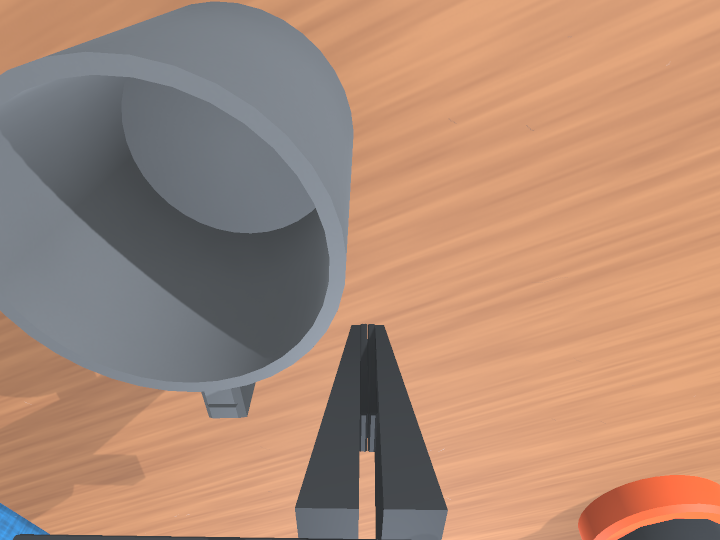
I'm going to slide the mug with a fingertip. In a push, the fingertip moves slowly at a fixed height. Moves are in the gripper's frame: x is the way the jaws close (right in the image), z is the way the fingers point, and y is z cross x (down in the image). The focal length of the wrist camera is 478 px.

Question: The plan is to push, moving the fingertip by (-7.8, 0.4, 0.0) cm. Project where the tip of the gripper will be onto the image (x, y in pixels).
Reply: (97, 348)

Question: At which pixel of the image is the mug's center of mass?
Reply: (215, 191)

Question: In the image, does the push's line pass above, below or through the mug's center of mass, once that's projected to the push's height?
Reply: Below it

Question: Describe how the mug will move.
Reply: It slides, and turns clockwise by about 35° (seen from above).

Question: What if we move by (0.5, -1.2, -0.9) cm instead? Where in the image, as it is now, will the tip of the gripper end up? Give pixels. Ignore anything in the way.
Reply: (387, 333)

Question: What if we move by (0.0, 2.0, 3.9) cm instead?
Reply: (365, 309)

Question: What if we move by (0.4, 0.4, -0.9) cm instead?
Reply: (383, 374)
